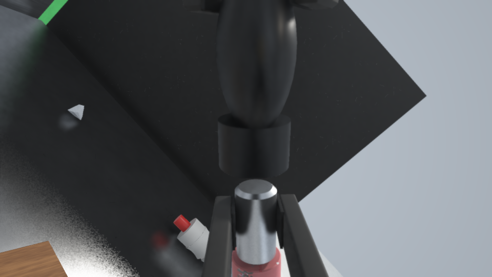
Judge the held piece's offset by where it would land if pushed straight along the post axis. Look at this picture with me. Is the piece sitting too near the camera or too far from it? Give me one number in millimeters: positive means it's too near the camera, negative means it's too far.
+28.2 mm
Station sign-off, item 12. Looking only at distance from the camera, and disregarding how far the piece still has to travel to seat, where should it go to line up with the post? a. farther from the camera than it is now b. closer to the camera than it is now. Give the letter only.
a
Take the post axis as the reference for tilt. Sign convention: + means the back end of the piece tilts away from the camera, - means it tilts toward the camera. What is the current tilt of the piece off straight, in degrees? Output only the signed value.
-2
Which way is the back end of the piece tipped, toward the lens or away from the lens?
Toward the lens
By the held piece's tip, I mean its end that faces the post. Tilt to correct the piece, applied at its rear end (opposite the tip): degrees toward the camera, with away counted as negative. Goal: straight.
-2°
